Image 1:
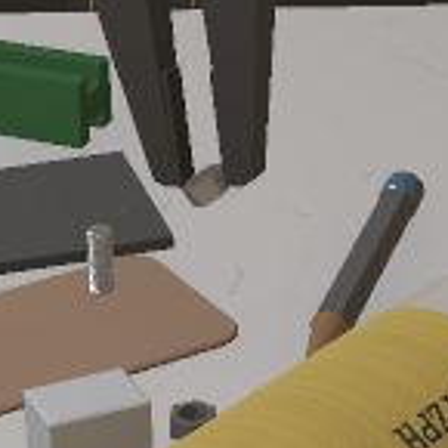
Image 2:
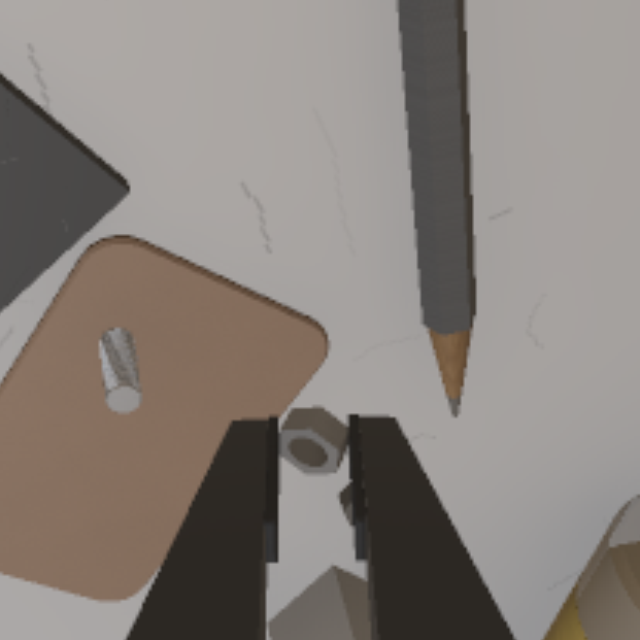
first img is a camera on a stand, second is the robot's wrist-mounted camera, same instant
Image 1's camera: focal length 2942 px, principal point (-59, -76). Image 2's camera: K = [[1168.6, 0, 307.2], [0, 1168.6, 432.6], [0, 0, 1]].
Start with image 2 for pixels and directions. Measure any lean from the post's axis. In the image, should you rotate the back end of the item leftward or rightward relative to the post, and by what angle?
Rightward, 32.3°

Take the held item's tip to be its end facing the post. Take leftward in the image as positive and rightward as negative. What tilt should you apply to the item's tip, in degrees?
32.3°

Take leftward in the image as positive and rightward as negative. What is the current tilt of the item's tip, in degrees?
-32.3°

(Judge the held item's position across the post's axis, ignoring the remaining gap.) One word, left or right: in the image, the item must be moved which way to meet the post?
left

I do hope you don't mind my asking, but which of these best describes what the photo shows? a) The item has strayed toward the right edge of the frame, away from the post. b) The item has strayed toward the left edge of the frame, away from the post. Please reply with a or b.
a

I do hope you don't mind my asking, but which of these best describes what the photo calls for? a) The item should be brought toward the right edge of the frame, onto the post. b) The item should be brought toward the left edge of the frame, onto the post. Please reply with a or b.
b
